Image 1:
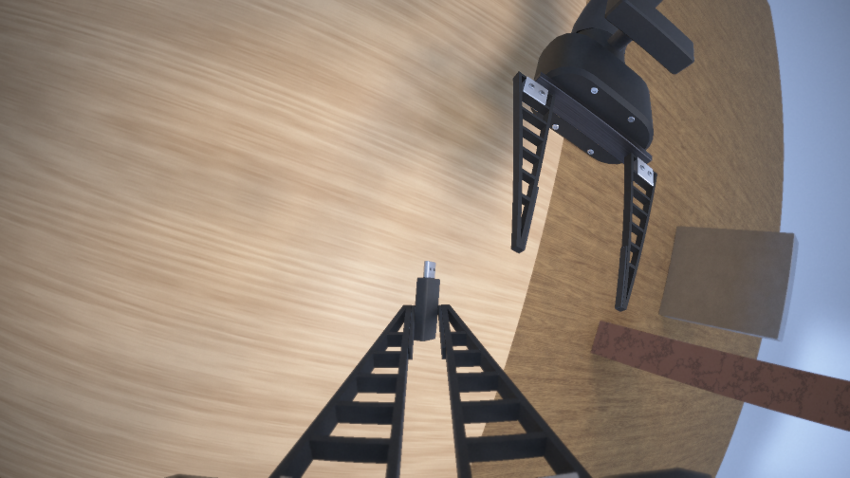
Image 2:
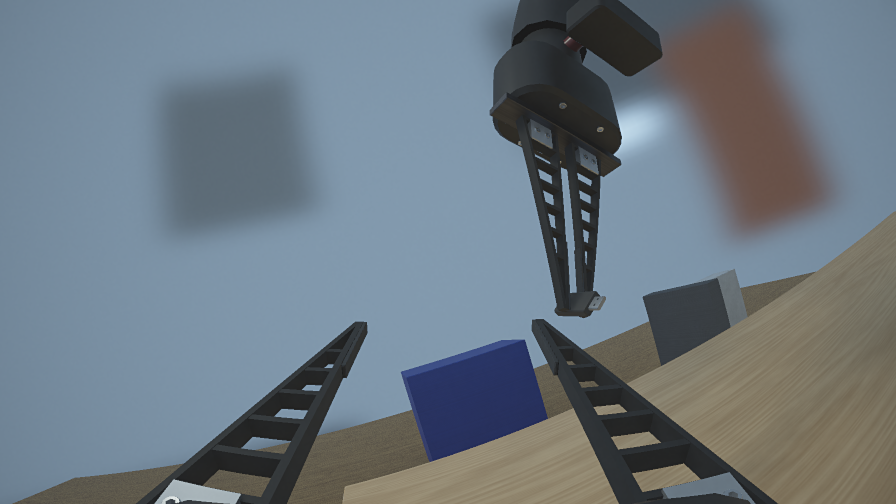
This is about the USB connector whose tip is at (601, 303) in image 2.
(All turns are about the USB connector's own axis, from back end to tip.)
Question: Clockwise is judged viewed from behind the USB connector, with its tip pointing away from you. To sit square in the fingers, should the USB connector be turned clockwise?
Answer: yes
